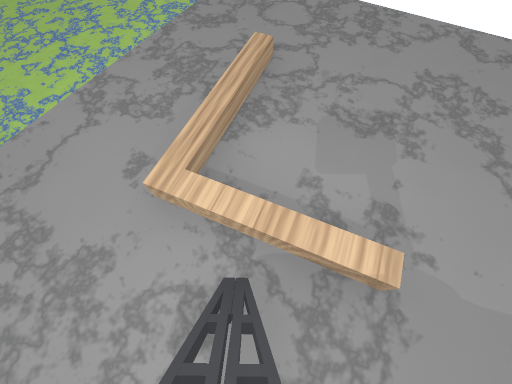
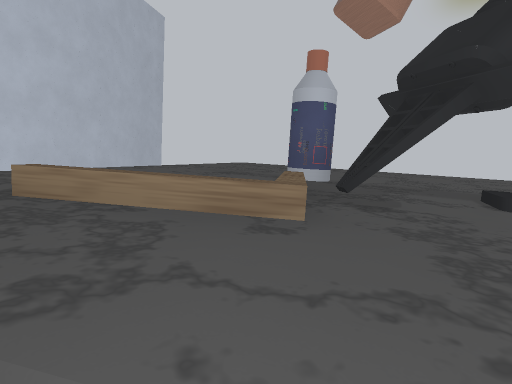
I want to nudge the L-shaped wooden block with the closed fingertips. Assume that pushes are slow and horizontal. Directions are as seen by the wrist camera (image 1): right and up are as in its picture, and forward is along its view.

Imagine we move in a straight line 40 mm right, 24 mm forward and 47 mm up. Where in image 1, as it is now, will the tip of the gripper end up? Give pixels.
(308, 183)

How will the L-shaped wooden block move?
It slides, and turns counterclockwise by about 20° (seen from above).

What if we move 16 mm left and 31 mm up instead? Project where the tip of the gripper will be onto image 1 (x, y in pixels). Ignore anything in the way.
(201, 217)
